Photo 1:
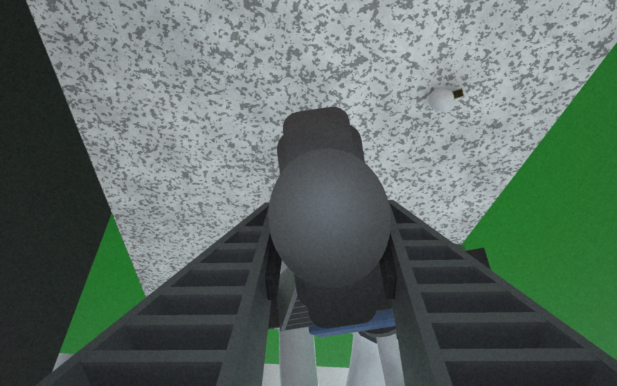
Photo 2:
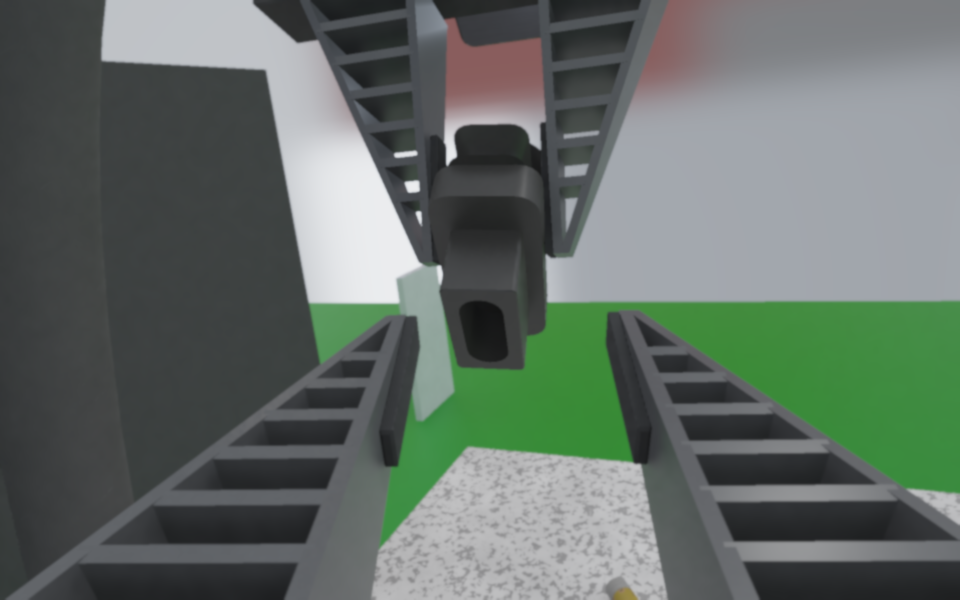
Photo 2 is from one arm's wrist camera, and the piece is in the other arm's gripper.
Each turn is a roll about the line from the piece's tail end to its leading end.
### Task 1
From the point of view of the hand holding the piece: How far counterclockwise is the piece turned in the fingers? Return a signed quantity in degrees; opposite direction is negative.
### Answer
7
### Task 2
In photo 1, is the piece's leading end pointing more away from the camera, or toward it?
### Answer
Away
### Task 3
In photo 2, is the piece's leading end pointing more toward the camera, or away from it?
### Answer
Toward
